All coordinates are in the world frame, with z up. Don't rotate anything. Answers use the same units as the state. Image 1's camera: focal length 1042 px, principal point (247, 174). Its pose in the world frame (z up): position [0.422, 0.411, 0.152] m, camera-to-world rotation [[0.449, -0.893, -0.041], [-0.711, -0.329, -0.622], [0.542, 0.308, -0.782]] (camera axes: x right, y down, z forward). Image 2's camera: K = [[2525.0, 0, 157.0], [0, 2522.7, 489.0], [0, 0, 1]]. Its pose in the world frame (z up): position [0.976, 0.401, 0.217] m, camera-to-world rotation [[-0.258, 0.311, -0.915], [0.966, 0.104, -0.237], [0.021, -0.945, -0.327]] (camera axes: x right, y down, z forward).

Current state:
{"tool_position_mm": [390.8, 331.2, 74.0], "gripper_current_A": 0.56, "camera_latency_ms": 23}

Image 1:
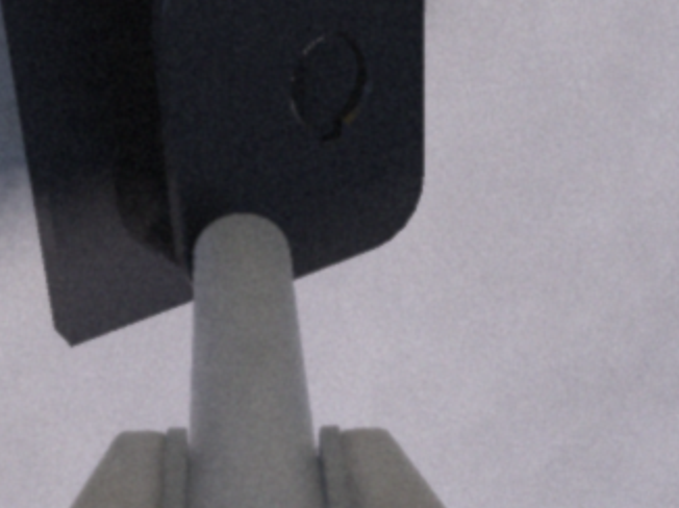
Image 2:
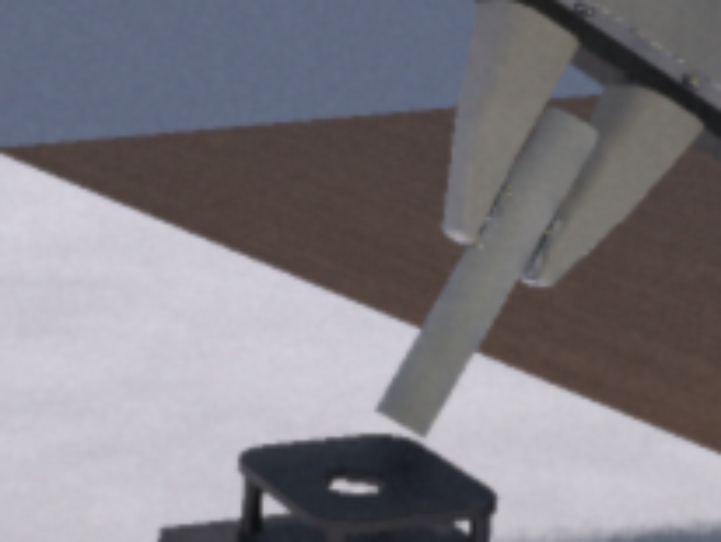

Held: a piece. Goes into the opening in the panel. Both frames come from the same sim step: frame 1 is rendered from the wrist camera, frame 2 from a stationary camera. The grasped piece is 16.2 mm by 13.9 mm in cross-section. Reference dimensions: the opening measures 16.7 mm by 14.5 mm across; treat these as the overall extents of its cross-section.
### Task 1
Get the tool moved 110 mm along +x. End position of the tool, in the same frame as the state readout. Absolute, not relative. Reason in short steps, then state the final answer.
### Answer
Now at [390.8, 331.2, 74.0]
Move by [110.0, 0.0, 0.0]
x: 390.8 + 110.0 = 500.8
y: 331.2 + 0.0 = 331.2
z: 74.0 + 0.0 = 74.0
Answer: [500.8, 331.2, 74.0]
